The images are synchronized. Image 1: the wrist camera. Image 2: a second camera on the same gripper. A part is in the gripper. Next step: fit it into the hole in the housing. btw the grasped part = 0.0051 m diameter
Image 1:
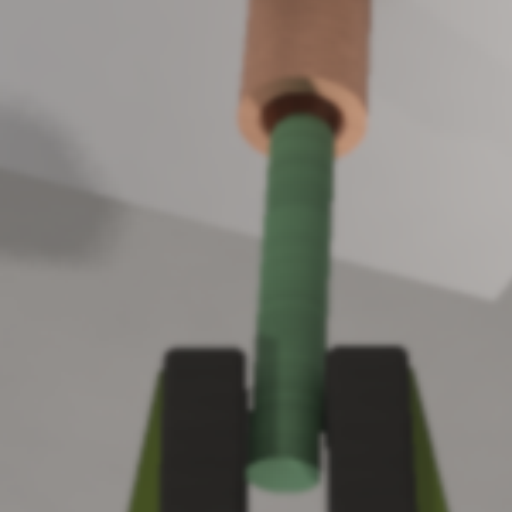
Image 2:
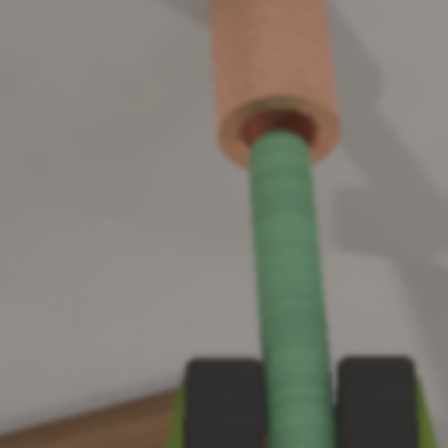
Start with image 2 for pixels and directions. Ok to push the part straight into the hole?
Not yet. Tilt the part's tail end 2° farther from the camera, pivoting on its tip. Then guide it straight in.
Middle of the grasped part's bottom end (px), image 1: (303, 122)
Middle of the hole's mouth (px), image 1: (302, 122)
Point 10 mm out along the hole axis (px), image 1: (295, 224)
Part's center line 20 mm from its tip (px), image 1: (291, 343)
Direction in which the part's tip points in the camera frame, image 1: [0.06, -0.87, 0.50]
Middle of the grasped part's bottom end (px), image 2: (277, 138)
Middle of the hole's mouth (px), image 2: (279, 135)
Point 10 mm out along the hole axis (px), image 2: (288, 236)
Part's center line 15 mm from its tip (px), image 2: (290, 288)
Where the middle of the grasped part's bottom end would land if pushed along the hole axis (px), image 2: (277, 137)
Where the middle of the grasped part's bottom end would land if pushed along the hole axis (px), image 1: (303, 120)
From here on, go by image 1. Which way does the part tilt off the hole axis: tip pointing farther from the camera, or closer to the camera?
Closer
